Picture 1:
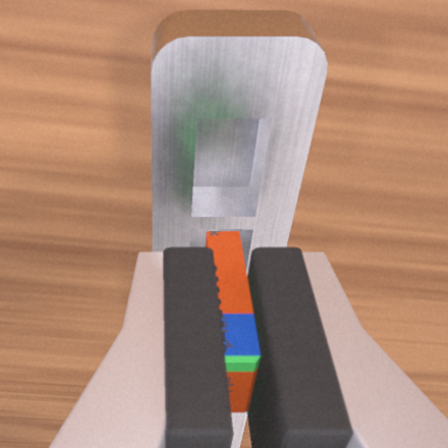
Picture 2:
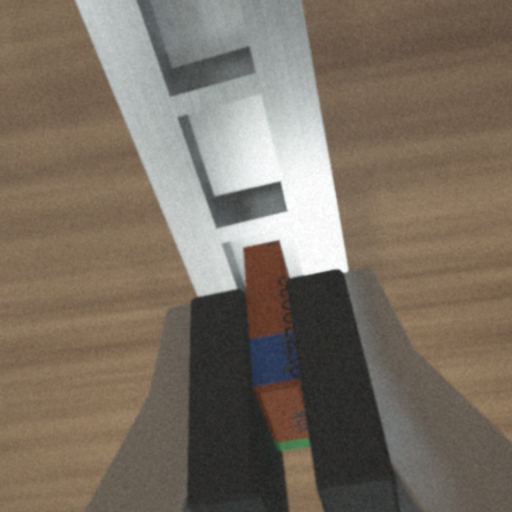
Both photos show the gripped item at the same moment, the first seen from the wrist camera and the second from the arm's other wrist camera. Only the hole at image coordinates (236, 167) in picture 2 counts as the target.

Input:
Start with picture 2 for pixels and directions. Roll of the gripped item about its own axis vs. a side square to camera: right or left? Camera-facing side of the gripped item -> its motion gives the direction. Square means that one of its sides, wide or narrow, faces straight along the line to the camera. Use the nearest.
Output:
left
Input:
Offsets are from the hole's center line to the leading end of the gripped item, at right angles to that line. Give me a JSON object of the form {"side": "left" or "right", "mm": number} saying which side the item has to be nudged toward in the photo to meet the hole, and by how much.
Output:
{"side": "left", "mm": 3.8}
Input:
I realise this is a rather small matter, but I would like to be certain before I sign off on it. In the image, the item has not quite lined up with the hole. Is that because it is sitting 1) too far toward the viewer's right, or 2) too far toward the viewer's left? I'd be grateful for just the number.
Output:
1
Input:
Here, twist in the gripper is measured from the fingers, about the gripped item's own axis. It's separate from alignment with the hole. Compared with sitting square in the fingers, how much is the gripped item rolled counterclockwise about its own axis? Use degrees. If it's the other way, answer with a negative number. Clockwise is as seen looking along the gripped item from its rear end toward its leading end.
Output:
0.0
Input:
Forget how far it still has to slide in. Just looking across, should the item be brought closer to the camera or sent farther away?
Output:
closer
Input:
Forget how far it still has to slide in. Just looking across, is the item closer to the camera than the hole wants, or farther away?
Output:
farther away
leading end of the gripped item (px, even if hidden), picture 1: (219, 259)
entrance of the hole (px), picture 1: (217, 267)
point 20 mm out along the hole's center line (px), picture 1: (225, 337)
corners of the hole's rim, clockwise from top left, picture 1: (190, 229), (253, 229), (241, 300), (186, 300)
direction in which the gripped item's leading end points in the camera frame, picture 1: [0.00, -0.69, 0.72]
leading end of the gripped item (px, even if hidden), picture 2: (270, 274)
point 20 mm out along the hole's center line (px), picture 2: (242, 243)
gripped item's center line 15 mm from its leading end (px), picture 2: (279, 342)
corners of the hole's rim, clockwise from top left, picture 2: (176, 117), (261, 94), (289, 212), (215, 229)
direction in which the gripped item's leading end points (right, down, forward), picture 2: [0.00, -0.69, 0.72]
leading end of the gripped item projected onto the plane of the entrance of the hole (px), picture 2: (265, 230)
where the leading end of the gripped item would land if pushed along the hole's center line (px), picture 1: (214, 219)
